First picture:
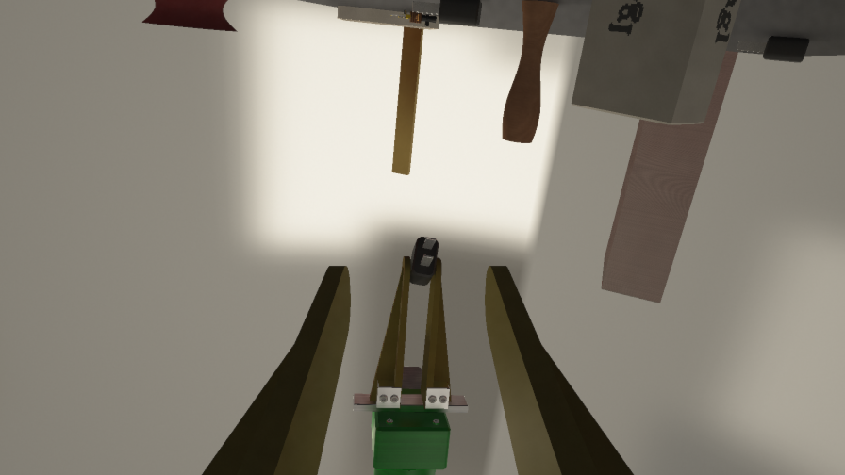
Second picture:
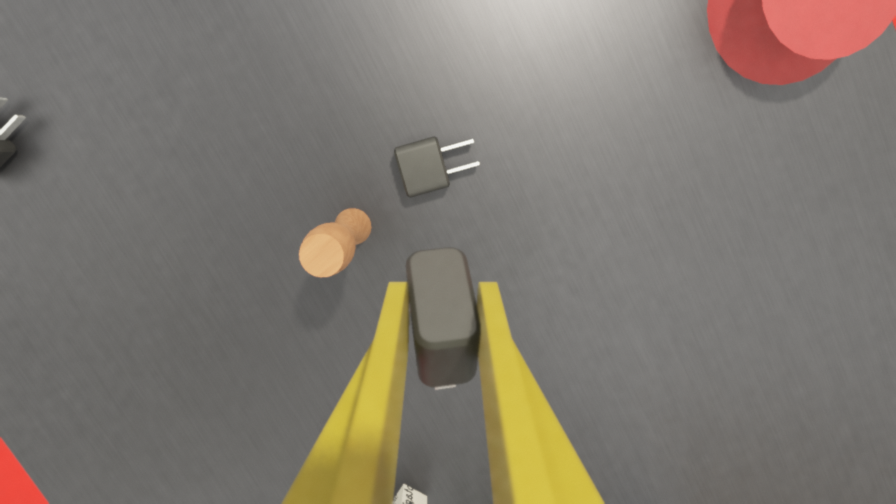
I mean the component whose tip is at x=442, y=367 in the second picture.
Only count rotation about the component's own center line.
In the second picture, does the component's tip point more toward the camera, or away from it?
away

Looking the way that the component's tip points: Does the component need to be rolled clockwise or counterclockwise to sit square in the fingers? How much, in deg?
8° clockwise
